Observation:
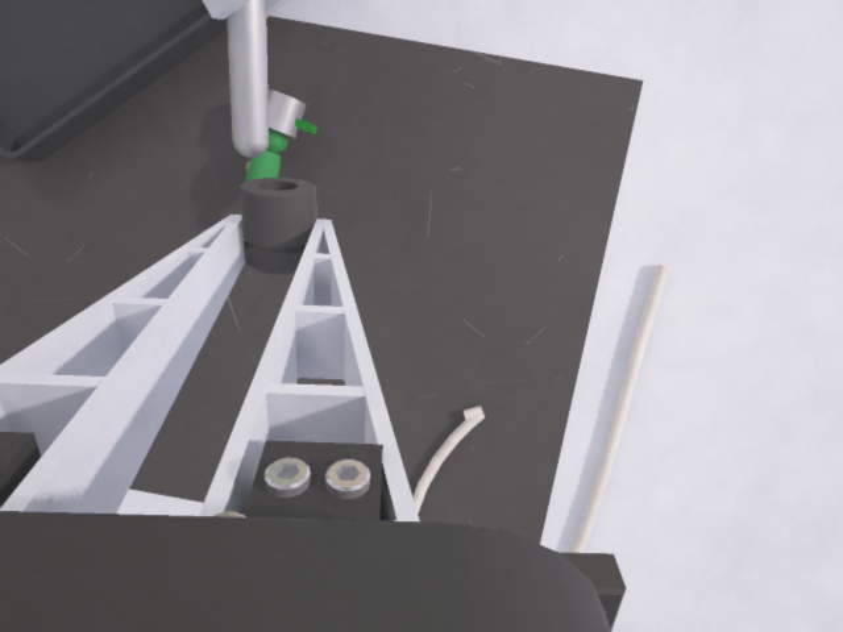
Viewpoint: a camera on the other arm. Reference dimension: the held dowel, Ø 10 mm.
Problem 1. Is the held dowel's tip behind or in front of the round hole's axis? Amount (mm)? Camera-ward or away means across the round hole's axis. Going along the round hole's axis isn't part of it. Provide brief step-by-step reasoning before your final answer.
Tip at [251, 157], round hole at [278, 185]
Gap along the axis ≈ 7.0 mm
Pushed straight in, it lands at [252, 181]
Its miss has a component of 4.0 px away from the viewer
Scale that way ≈ 0.83 px/mm
Offset = 4.0 / 0.83 = 4.8 mm
So: 4.8 mm behind
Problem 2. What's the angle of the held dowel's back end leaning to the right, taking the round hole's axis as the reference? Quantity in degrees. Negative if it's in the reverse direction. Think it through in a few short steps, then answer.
Tip at [251, 157]
30 mm back along its center line: [247, 42]
If it were straight, that would be at [245, 42]
The difference has a component of 2.3 px to the right
At about 3.9 px/mm, that's 2.3 / 3.9 = 0.6 mm
Its back end leans asin(0.6 / 30) = 1° that way, so its tip points to the left
So: 1
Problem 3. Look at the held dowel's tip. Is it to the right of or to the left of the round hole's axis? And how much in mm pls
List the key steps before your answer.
Tip at [251, 157], round hole at [278, 185]
Gap along the axis ≈ 7.0 mm
Pushed straight in, it lands at [252, 181]
Its miss has a component of 25.5 px to the left
Scale that way ≈ 3.56 px/mm
Offset = 25.5 / 3.56 = 7.2 mm
So: 7.2 mm left
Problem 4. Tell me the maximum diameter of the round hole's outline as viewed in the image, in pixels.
39
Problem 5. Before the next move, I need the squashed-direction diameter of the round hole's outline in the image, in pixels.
9
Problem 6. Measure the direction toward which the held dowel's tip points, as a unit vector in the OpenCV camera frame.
[-0.07, 0.92, 0.39]
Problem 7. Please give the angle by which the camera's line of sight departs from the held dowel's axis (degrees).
81
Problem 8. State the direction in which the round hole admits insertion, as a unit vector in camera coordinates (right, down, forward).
[-0.06, 0.90, 0.43]
